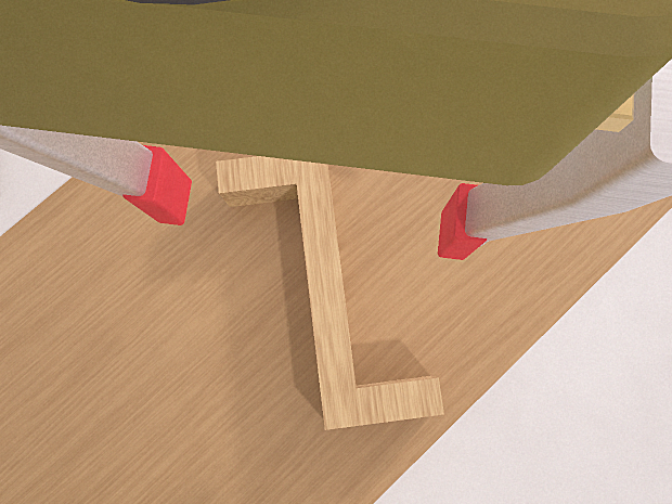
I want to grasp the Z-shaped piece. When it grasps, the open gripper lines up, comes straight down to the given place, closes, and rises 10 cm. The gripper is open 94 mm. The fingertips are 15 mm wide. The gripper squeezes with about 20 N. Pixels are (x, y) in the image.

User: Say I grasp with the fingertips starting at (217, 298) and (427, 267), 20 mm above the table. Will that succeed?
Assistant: Yes
